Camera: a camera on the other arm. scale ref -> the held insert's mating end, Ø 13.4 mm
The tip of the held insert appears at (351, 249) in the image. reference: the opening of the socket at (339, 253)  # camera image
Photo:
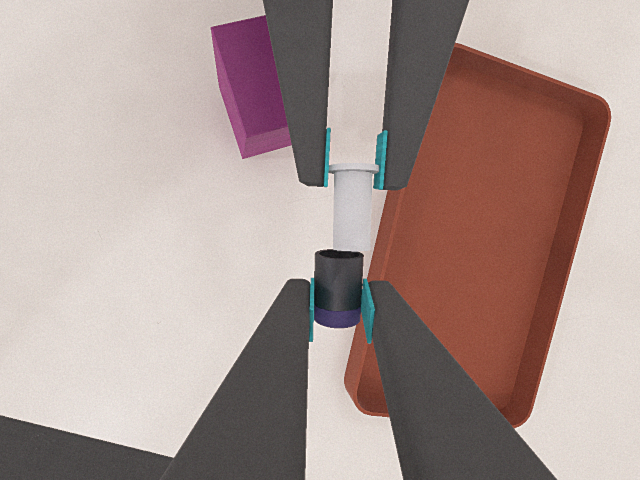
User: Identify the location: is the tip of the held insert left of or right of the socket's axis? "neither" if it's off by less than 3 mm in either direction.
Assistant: Right

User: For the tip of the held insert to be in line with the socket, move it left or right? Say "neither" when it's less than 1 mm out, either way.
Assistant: Left

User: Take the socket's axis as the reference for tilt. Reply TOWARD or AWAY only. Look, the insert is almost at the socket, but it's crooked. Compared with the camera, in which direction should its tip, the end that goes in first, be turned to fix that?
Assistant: AWAY

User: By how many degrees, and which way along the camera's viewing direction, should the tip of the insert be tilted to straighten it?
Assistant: 6° away from the camera

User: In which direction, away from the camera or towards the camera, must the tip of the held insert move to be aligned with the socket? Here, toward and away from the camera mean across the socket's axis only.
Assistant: Towards

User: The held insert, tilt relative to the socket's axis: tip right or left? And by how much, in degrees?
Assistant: Right, 1°

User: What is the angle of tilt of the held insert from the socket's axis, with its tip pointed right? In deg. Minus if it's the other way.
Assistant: 1
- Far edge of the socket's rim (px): (339, 249)
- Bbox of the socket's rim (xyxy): [319, 249, 359, 258]
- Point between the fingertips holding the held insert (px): (351, 188)
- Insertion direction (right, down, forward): [-0.02, 0.98, 0.20]

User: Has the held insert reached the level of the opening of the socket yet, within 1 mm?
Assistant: Yes
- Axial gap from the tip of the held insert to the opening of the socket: 0.9 mm
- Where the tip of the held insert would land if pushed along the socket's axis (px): (351, 251)
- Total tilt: 7°
